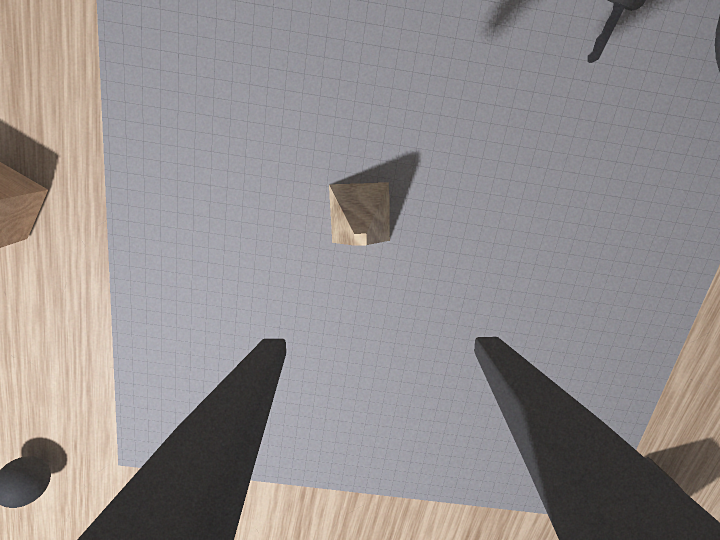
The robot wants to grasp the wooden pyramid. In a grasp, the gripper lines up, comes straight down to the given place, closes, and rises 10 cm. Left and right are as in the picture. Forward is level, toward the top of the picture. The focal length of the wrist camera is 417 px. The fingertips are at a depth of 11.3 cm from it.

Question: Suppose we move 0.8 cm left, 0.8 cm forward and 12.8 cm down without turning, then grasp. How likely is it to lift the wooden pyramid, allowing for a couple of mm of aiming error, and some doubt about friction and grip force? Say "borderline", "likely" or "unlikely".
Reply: borderline

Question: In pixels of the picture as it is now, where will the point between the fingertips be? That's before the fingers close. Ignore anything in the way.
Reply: [355, 218]

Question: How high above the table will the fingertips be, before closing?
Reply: 5.9 cm
